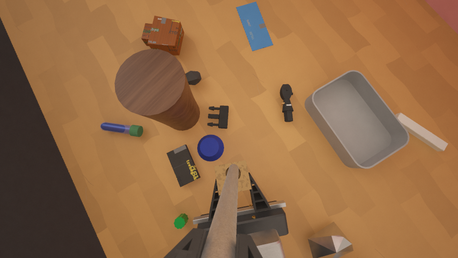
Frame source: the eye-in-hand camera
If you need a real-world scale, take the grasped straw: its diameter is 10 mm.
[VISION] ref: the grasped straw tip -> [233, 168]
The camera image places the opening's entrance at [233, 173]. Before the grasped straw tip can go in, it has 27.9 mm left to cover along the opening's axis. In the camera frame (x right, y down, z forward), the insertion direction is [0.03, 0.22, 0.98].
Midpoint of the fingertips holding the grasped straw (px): [220, 246]
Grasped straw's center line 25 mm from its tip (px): [232, 174]
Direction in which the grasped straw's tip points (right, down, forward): [0.06, 0.02, 1.00]
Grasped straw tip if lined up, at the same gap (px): [233, 174]
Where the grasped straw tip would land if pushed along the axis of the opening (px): [233, 169]
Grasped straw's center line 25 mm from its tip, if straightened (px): [233, 168]

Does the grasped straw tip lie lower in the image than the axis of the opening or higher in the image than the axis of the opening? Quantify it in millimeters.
5 mm higher

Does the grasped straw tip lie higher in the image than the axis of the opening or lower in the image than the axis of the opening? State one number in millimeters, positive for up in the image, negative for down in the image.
5

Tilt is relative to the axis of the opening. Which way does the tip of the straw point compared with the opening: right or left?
Right

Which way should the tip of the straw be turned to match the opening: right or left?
Left

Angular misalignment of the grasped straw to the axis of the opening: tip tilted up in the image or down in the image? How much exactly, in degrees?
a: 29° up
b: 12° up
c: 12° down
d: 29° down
b

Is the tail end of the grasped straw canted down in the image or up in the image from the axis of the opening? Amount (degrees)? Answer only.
12° down
